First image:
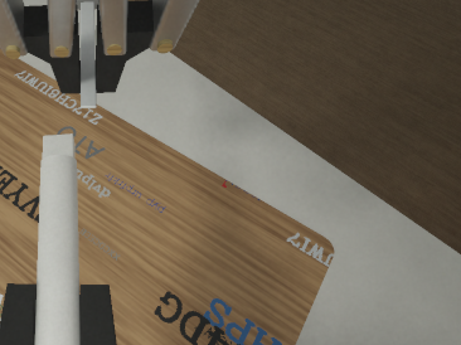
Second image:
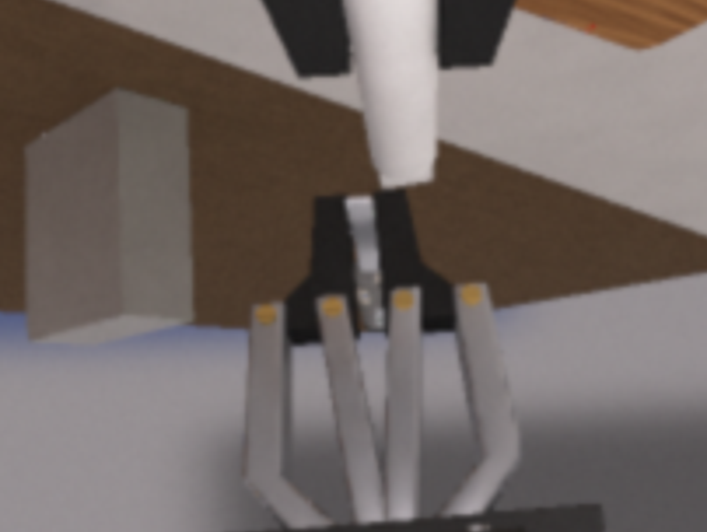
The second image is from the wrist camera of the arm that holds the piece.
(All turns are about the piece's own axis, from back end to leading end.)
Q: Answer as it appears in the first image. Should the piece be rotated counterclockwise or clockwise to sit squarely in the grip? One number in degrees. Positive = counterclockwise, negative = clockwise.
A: -6
